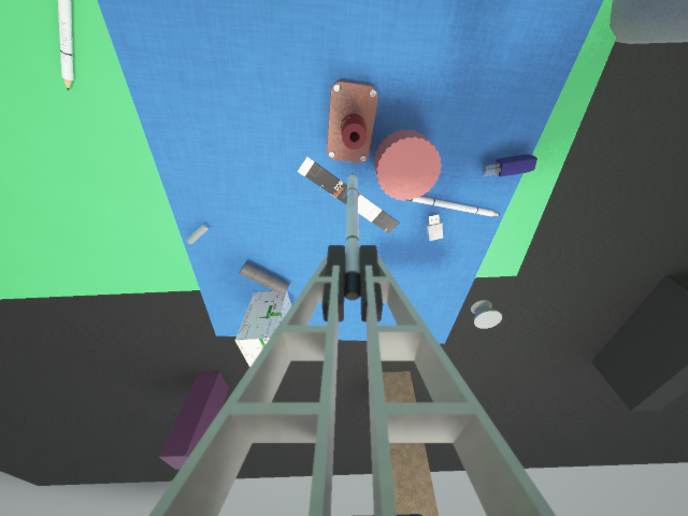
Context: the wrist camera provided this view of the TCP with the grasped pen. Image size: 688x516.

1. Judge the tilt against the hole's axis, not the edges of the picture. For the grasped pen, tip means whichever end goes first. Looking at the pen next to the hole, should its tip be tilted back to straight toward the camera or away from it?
Its tip should be tilted back away from the camera.
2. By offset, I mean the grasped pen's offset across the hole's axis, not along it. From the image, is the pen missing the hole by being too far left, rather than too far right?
Yes
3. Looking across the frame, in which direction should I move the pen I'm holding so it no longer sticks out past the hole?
To the right.
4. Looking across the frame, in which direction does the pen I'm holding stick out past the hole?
To the left.
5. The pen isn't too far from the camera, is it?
Yes, it is.
